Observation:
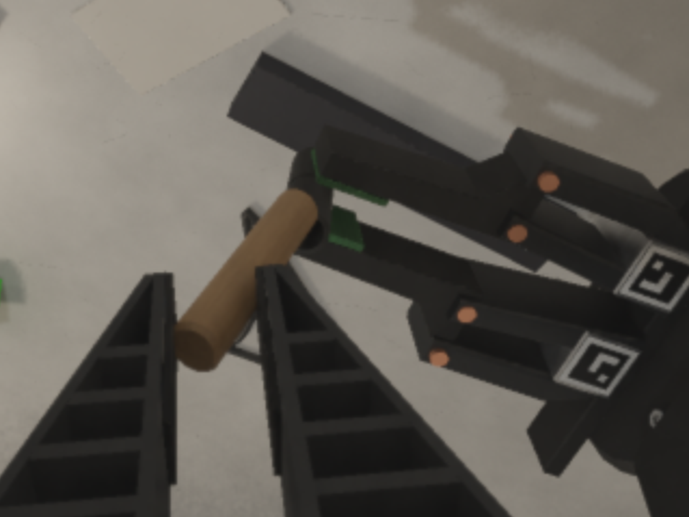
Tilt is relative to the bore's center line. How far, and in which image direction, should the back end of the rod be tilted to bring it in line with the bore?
15° to the right
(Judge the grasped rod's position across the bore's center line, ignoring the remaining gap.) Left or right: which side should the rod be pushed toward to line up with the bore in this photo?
right
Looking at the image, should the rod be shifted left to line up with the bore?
No
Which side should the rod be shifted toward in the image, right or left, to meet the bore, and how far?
Right, 2 mm
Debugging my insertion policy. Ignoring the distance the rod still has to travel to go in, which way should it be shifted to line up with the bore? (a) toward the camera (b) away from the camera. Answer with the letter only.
b
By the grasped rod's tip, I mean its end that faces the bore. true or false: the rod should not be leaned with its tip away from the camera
false
